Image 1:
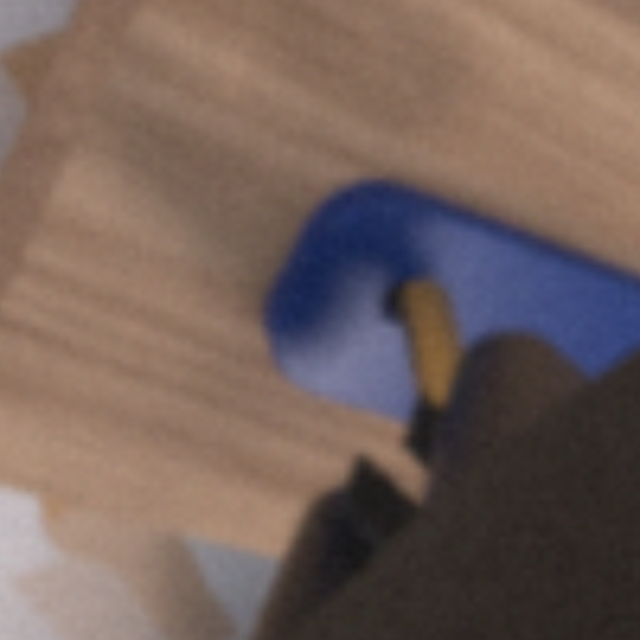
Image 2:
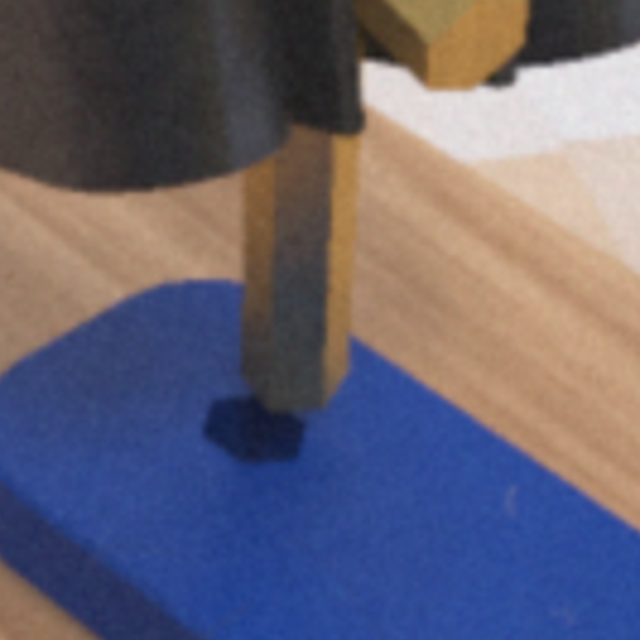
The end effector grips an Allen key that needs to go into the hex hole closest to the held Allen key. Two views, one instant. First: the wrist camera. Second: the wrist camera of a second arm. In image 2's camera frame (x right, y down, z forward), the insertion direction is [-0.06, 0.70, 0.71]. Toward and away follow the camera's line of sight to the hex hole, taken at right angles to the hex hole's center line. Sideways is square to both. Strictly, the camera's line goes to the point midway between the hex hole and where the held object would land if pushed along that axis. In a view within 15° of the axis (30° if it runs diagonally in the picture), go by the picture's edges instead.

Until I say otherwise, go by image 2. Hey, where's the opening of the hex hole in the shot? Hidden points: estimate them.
[254, 429]
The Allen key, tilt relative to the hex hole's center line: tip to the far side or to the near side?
far side
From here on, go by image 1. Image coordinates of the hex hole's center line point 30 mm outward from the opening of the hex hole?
[495, 465]
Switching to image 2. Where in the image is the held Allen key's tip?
[294, 378]
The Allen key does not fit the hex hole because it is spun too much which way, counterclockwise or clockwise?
clockwise
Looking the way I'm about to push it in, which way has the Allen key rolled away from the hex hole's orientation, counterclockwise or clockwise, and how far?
Clockwise, 15°.
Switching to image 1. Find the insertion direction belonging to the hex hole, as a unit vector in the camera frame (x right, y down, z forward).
[-0.26, -0.44, 0.86]
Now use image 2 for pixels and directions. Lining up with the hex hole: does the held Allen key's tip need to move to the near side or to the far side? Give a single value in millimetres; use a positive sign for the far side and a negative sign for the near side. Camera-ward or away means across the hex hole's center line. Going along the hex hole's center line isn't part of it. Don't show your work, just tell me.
-2.1
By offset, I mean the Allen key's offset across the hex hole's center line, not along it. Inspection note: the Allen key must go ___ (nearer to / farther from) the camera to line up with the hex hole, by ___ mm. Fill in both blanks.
Nearer to, 2.1 mm
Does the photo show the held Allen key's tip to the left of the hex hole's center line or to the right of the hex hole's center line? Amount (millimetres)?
right, 1.4 mm
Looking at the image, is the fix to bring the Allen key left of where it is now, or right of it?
The fix is to bring it left.
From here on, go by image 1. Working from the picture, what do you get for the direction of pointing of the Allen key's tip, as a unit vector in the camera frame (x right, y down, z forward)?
[-0.14, -0.64, 0.75]
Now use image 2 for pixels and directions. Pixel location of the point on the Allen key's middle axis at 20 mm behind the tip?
[302, 130]
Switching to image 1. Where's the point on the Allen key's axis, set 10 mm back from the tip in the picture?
[438, 362]
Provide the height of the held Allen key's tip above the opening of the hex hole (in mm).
2.4 mm
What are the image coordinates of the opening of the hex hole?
[404, 303]
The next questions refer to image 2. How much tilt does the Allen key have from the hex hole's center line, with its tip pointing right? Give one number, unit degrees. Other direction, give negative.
+8
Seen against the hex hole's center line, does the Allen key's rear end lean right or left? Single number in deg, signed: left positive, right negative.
+8
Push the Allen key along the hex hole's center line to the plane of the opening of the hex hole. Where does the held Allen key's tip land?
[285, 411]
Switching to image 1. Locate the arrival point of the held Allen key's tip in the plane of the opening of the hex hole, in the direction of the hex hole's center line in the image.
[416, 283]
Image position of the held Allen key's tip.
[422, 294]
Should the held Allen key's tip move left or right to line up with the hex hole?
left
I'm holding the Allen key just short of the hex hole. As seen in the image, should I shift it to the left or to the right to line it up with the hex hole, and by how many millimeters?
To the left, 2.1 mm
